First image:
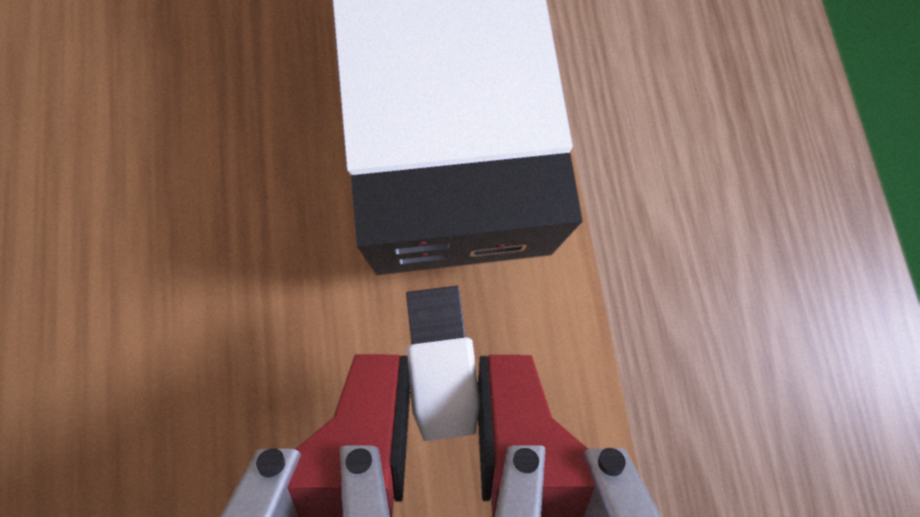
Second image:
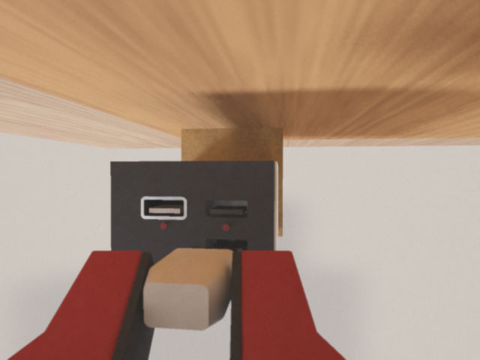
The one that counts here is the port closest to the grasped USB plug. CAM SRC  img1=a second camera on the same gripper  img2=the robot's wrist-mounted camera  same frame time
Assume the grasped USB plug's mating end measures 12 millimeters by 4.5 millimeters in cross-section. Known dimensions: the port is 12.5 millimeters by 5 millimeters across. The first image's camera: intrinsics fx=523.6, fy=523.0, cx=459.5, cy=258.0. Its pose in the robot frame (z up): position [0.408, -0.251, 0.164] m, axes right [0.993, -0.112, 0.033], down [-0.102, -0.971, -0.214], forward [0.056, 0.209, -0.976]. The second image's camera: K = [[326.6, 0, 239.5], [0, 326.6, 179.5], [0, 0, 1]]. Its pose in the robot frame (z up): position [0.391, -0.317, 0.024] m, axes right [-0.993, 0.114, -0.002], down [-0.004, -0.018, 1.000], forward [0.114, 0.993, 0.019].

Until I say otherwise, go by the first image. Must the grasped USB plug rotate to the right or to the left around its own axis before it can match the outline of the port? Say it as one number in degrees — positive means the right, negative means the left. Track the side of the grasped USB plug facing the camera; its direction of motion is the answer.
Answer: 0

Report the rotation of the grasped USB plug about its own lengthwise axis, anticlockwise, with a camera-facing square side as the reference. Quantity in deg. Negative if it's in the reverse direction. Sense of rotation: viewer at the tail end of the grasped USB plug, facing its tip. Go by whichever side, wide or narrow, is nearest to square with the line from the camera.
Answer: 0

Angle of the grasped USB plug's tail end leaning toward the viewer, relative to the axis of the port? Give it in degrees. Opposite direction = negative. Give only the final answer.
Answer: 1
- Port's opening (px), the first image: [422, 248]
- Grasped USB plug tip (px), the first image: [432, 290]
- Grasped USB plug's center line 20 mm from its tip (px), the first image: [443, 379]
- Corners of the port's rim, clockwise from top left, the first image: [394, 249], [449, 243], [449, 248], [396, 254]
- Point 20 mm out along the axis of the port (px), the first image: [432, 334]
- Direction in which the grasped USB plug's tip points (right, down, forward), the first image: [-0.13, -0.97, 0.22]
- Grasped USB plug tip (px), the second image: [215, 256]
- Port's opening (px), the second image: [226, 247]
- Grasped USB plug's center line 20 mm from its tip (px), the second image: [195, 281]
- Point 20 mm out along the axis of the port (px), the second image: [211, 267]
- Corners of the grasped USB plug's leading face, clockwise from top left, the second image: [192, 246], [237, 248], [238, 265], [193, 263]
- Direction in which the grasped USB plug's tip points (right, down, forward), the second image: [0.13, -0.03, 0.99]
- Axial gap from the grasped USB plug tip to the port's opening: 9.9 mm
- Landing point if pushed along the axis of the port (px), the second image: [222, 247]
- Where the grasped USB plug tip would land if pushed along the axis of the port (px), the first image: [427, 248]
